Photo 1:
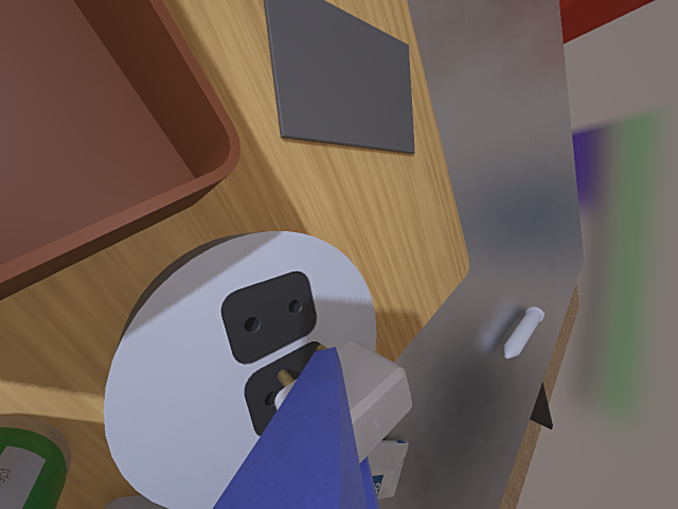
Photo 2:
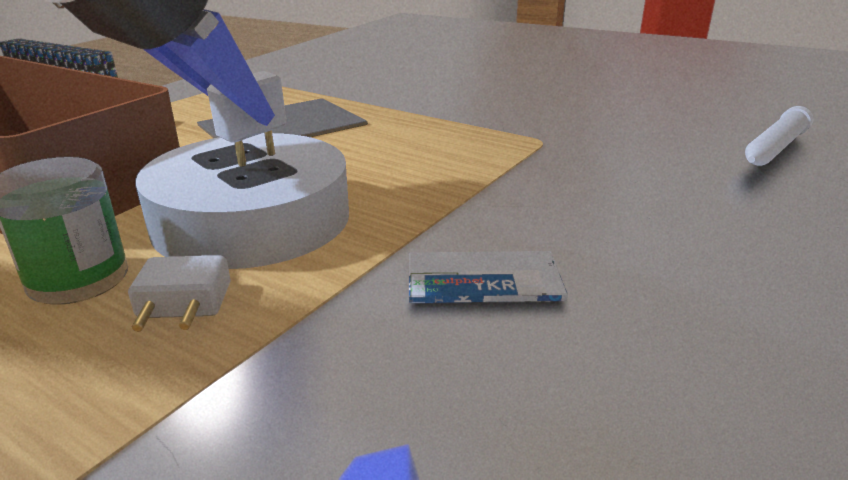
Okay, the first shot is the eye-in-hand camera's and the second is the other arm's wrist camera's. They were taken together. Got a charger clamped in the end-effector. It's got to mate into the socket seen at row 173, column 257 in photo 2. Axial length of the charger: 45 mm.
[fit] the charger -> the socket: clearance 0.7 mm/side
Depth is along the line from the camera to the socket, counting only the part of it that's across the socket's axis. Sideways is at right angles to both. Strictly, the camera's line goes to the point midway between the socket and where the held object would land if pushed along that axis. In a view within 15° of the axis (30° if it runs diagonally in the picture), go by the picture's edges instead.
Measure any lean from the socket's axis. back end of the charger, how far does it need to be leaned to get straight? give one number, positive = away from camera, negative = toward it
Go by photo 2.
+1.9°

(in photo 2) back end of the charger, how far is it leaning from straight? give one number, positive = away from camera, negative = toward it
-1.9°

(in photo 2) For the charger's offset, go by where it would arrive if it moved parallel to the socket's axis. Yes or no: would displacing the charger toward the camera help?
Yes

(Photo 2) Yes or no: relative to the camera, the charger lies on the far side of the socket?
Yes

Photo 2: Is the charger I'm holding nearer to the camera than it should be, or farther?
It's farther than it should be.

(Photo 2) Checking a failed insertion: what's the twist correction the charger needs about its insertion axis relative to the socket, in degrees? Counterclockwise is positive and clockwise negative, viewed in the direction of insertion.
-6.4°

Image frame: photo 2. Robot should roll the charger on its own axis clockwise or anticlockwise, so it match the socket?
clockwise

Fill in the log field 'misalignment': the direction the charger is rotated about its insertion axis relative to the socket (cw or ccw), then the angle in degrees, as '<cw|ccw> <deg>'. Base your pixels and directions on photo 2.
ccw 6.4

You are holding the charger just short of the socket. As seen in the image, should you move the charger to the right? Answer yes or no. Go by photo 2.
No

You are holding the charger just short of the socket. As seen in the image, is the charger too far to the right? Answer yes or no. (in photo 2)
Yes

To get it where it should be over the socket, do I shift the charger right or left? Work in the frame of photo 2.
left
